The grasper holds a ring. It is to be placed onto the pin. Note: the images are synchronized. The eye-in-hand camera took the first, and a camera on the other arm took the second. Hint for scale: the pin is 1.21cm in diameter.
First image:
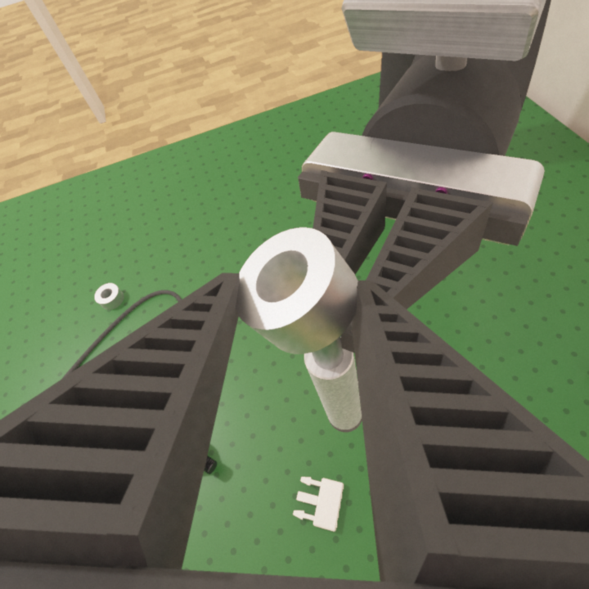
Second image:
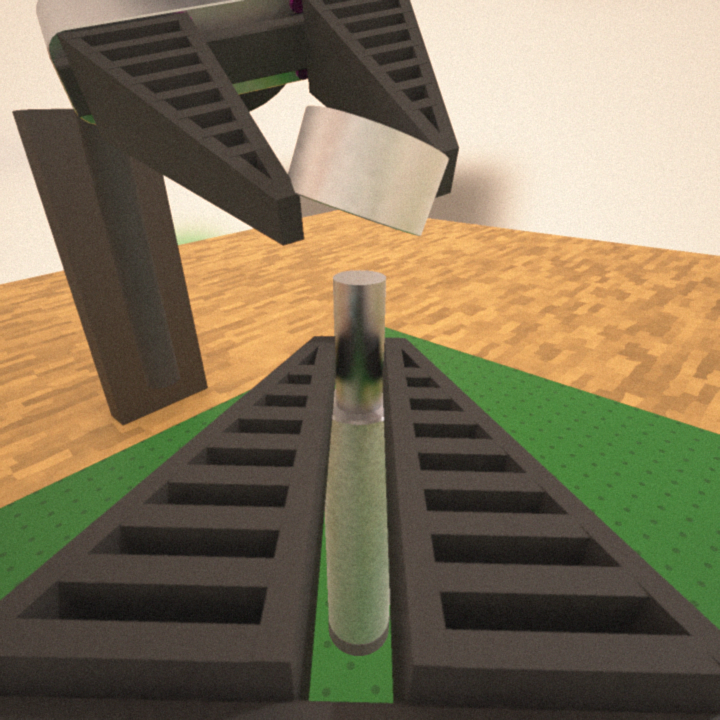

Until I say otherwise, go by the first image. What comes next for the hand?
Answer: Swing the ring's rear end 19° to the right and 7° nearer to the camera, pivoting on its leading end. Move the ring 3.6 mm further from the camera. Then push it straight on.

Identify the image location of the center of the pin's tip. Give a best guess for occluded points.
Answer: (317, 315)

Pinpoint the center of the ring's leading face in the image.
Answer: (310, 304)

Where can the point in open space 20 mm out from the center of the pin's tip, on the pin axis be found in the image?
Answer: (307, 282)

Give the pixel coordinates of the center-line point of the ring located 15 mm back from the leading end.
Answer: (283, 278)

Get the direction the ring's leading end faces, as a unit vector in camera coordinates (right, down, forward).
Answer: [0.50, 0.49, 0.71]

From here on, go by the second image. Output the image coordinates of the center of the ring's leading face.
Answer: (353, 212)

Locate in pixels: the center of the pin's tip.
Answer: (359, 277)

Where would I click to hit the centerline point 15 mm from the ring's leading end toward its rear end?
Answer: (375, 142)

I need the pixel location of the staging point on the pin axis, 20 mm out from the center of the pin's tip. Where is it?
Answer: (359, 183)

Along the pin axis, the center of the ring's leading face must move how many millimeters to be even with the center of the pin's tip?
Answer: 13.5 mm

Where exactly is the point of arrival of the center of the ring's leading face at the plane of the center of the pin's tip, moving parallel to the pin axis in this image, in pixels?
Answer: (353, 273)

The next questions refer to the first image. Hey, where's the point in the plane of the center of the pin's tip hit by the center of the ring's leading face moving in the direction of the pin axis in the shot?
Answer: (316, 325)
